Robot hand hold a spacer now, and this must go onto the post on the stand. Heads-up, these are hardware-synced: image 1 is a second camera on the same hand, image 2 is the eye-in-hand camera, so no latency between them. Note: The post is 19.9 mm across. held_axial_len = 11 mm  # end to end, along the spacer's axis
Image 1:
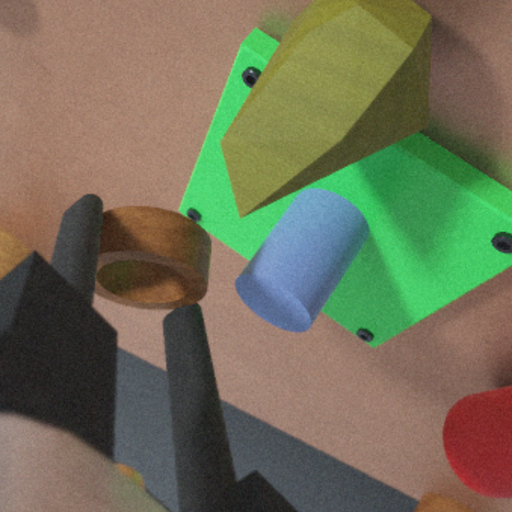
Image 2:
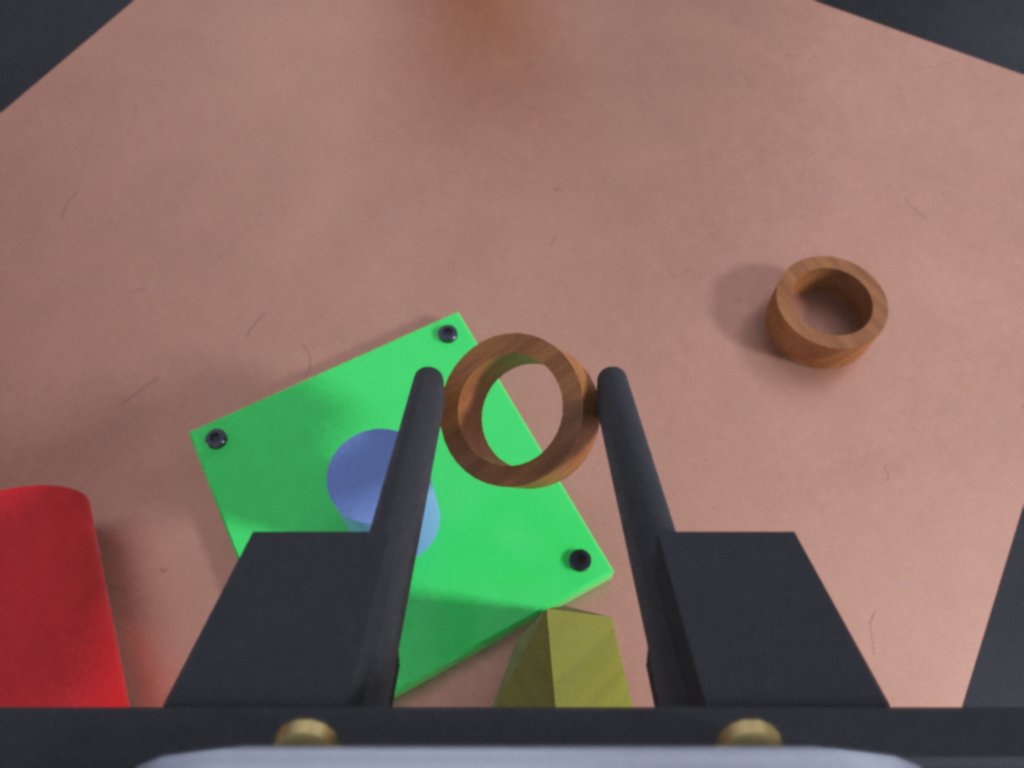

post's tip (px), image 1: x=272, y=303
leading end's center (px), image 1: x=149, y=239
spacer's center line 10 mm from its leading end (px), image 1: x=143, y=278
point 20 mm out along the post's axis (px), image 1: x=225, y=371
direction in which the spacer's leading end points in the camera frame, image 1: [0.14, -0.88, 0.46]
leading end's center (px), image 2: x=530, y=416
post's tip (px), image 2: x=377, y=474
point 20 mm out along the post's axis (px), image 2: x=360, y=433
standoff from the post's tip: 7.5 mm
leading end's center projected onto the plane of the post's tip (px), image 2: x=529, y=431
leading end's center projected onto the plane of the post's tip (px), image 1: x=168, y=216
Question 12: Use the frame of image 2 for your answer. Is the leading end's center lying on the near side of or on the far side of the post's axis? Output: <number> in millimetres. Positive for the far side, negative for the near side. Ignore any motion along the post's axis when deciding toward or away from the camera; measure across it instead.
3.3
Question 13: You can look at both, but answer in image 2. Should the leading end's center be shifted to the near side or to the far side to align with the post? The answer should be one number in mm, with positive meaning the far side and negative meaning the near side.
-3.3
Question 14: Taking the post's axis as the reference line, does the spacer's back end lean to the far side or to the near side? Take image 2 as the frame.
near side
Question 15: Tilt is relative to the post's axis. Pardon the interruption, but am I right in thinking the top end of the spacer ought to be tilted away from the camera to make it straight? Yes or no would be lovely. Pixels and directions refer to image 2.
Yes
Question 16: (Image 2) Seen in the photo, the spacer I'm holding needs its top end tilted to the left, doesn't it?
No
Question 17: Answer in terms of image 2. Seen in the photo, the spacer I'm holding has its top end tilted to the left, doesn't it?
Yes
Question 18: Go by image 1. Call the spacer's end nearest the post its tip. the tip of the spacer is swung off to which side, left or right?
left
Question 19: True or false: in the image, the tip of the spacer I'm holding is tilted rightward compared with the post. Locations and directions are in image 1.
False
